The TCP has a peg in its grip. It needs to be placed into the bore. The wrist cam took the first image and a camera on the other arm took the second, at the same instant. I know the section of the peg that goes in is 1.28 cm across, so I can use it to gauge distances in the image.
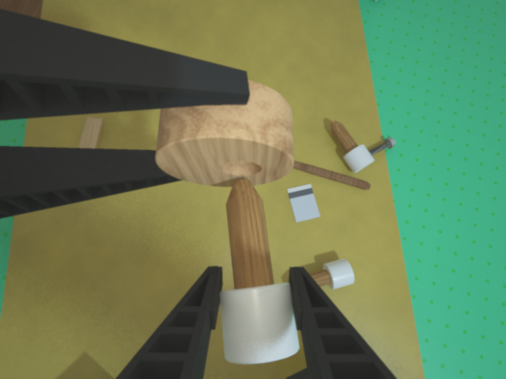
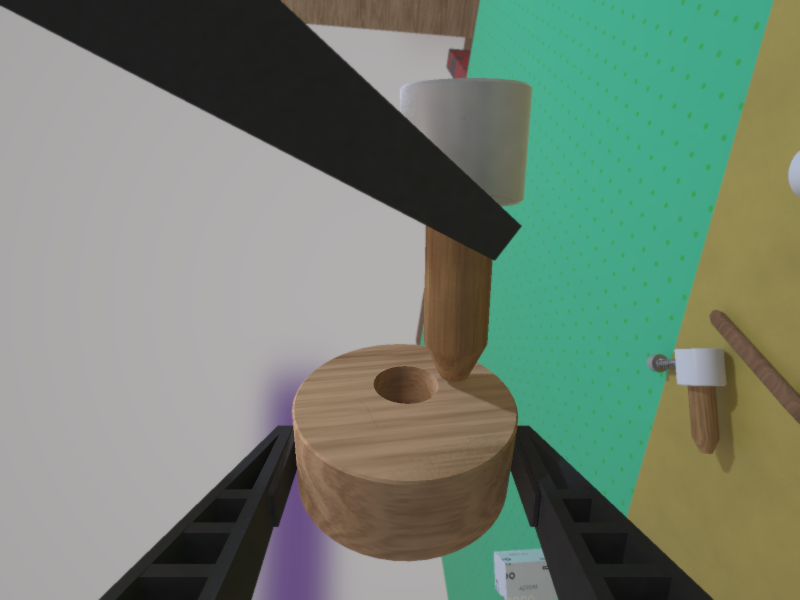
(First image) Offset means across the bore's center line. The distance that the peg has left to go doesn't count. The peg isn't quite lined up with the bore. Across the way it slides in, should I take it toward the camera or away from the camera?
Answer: toward
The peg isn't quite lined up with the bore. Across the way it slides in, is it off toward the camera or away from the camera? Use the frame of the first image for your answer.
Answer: away
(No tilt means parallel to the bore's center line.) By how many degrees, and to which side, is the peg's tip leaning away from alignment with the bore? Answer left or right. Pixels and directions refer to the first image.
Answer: 7 degrees, left
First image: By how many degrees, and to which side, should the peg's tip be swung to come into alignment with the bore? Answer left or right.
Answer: 7 degrees, right
